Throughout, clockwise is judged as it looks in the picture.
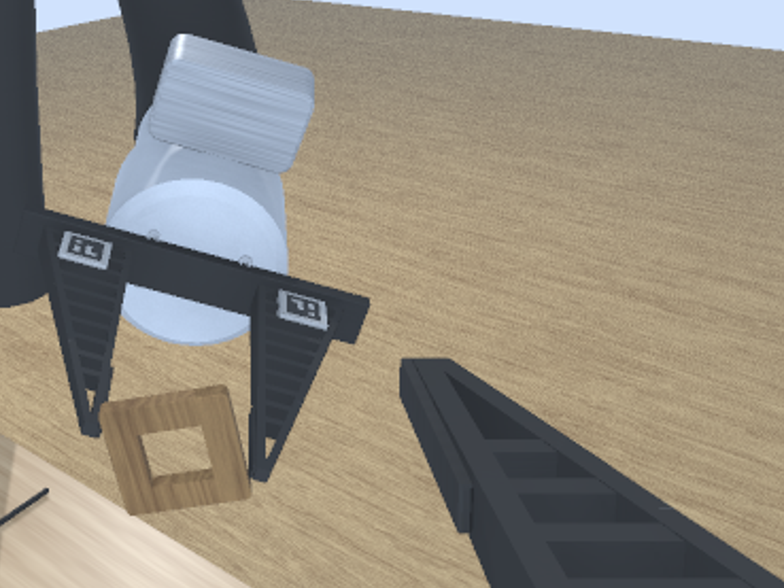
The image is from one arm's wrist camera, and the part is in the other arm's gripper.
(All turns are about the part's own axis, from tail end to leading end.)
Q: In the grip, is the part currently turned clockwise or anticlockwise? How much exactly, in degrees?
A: Anticlockwise, 28 degrees
